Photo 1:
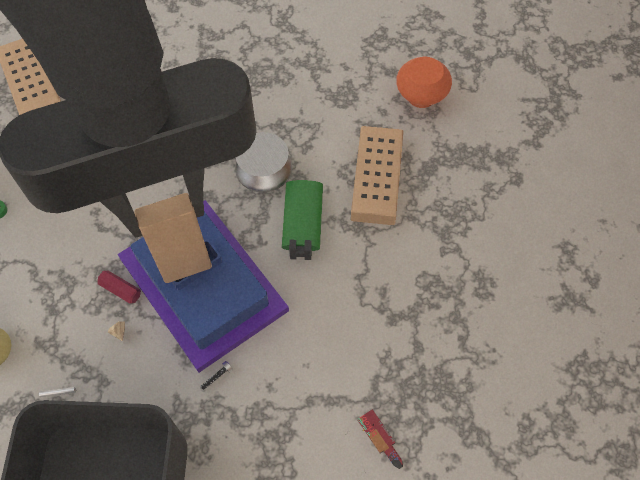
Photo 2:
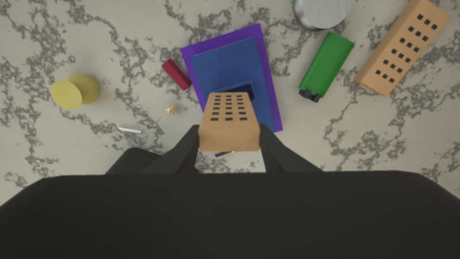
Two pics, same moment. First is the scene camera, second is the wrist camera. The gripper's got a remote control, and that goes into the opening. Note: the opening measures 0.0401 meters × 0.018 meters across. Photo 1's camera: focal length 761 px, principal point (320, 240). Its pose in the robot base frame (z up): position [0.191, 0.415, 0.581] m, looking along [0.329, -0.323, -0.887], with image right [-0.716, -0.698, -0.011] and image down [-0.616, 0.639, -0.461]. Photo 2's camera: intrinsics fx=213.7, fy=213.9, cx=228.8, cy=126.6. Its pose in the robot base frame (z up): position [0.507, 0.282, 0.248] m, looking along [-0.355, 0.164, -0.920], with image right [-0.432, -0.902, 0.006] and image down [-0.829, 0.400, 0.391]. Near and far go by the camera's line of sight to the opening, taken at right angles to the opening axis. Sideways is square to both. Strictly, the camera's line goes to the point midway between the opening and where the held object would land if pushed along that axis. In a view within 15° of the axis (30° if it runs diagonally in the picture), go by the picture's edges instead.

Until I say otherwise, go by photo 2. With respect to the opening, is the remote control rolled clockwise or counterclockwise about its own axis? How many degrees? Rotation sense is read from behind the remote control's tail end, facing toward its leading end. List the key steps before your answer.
Across its leading end, its midline runs from (210, 100) to (247, 100)
Matched to the opening, that would run from (211, 105) to (246, 95)
So it's rolled about 16° clockwise
So: 16 deg clockwise
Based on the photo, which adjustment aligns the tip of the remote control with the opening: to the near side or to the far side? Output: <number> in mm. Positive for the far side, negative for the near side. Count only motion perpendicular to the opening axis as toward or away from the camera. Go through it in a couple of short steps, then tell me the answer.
Photo 2: leading end at (228, 100), opening at (234, 97)
Photo 1: leading end at (186, 267), opening at (191, 261)
Let g be the gap along the axis, d the offset away from photo 2's camera, and s the offset to the right in photo 2
s ≈ -5.8 mm
In photo 2 it looks 2.5 mm out along the axis: 0.26 g + 0.96 d + 0.05 s = 2.5
In photo 1 it looks -2.6 mm out along the axis: 0.46 g - 0.89 d + 0.02 s = -2.6
Solving: g = 0.1 mm, d = 2.9 mm
So: -2.9
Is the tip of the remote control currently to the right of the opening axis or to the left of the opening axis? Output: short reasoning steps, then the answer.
Leading end at (228, 100), opening at (234, 97)
Gap along the axis ≈ 0.2 mm
Pushed straight in, it lands at (228, 100)
Its miss has a component of 5.7 px left
Scale that way ≈ 0.98 px/mm
Offset = 5.7 / 0.98 = 5.8 mm
So: left
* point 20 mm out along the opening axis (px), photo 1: (187, 250)
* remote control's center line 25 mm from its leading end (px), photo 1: (180, 253)
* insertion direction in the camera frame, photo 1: [0.01, 0.46, 0.89]
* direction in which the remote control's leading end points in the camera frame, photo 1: [0.01, 0.46, 0.89]
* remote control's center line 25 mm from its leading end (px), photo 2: (228, 107)
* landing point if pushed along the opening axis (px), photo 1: (186, 267)
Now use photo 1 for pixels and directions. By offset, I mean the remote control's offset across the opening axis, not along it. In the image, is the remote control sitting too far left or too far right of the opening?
Left
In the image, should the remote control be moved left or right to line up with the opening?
Right
